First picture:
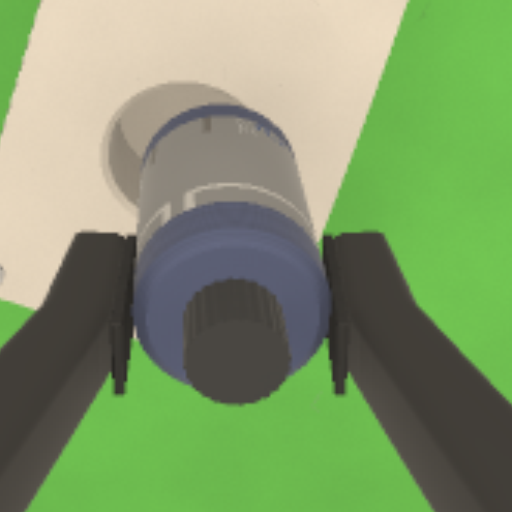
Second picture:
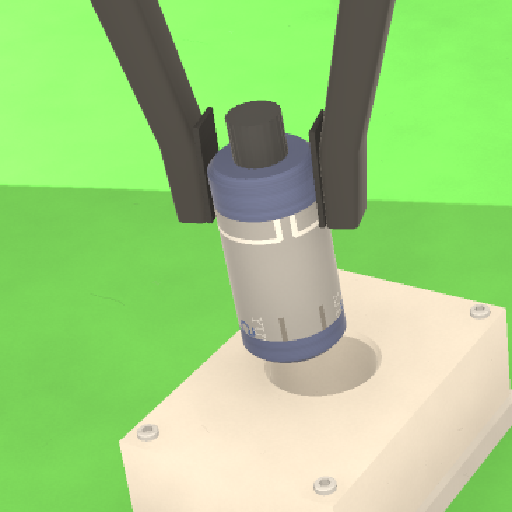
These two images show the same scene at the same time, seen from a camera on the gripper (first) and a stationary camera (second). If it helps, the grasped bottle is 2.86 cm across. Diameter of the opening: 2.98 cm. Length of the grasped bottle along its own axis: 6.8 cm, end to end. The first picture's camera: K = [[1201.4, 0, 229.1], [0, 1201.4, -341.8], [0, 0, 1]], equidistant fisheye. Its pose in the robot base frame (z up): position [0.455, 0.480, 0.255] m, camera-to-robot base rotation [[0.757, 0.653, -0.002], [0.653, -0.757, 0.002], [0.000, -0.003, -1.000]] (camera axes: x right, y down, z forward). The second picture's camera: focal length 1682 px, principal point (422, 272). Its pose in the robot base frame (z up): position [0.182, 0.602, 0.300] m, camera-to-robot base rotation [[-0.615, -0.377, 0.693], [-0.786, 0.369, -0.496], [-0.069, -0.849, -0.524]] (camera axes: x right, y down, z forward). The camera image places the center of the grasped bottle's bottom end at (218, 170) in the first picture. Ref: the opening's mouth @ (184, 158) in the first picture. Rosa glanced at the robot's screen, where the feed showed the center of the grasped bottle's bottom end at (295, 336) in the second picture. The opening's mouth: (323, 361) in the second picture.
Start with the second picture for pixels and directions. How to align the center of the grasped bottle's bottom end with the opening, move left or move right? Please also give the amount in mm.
7 mm right

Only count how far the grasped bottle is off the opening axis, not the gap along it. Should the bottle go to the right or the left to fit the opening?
It should go to the right.

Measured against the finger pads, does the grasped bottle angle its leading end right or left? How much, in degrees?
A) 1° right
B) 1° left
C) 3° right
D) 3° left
C

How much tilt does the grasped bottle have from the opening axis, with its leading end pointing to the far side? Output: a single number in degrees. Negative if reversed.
0
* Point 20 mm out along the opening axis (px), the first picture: (180, 202)
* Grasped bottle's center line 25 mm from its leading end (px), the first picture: (224, 228)
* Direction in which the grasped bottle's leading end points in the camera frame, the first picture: [-0.05, 0.02, 1.00]
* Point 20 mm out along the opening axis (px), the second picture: (315, 300)
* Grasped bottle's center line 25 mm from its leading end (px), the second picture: (280, 259)
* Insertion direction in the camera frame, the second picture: [0.07, 0.85, 0.52]
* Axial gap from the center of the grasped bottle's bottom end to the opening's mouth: 9 mm
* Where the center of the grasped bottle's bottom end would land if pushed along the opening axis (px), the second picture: (298, 362)
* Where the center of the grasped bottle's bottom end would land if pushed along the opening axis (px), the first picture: (219, 152)

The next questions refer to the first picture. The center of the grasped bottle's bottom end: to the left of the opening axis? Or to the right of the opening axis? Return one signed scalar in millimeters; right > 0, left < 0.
7

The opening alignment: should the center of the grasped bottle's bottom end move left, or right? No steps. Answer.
Left

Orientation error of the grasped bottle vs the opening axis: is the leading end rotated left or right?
Left

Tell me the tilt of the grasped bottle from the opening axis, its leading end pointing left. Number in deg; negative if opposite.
3
